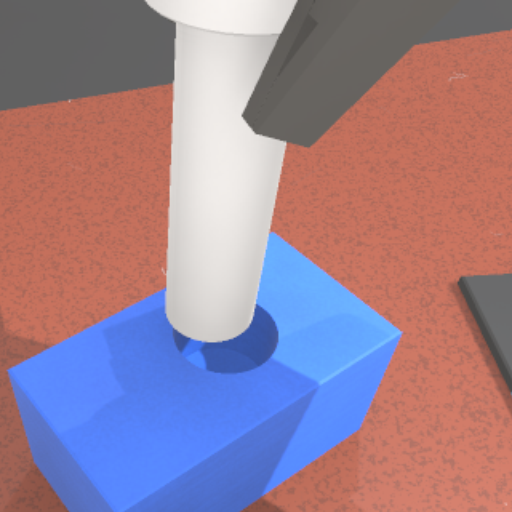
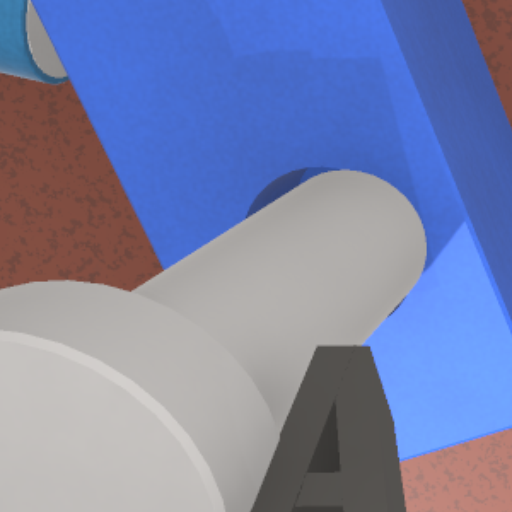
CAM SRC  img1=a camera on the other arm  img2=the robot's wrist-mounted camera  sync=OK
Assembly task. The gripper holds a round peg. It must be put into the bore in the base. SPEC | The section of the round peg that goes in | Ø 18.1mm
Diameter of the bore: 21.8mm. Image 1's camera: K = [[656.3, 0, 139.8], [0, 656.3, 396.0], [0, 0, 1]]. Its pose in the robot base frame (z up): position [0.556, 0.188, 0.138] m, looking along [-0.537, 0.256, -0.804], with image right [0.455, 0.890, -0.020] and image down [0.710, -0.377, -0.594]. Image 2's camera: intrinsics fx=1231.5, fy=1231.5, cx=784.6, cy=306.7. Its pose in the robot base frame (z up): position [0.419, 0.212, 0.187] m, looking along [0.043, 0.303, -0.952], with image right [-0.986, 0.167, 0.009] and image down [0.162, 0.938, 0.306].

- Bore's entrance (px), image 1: (225, 332)
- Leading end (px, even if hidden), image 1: (208, 315)
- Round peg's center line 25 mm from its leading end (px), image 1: (219, 217)
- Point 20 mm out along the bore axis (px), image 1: (234, 258)
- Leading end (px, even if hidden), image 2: (357, 237)
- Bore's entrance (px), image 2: (329, 251)
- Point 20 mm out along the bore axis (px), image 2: (267, 299)
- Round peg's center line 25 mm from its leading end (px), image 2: (282, 301)
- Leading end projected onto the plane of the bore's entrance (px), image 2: (361, 234)
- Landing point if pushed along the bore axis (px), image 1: (208, 320)
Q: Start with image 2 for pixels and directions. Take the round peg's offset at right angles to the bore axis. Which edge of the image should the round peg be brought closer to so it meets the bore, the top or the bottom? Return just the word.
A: bottom
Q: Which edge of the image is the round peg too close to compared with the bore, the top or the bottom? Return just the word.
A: top
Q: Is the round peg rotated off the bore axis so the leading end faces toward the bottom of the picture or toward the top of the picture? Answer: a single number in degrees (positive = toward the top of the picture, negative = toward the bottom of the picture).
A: +1.0
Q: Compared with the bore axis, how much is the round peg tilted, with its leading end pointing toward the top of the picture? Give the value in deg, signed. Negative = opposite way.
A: +1.0
